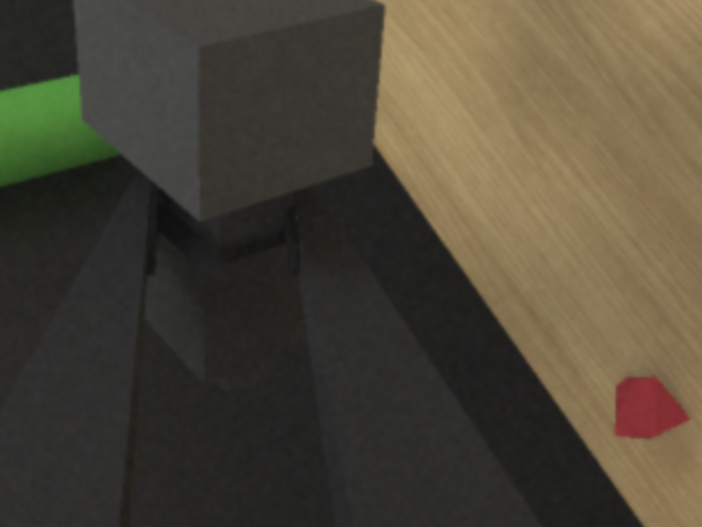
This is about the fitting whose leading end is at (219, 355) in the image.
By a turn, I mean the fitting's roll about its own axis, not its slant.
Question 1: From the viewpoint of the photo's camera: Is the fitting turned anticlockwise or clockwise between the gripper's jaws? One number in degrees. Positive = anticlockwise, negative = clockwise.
31

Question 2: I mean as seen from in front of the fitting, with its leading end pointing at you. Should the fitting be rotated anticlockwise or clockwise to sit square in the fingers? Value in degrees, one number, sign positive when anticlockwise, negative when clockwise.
31

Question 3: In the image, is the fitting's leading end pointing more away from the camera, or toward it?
Away
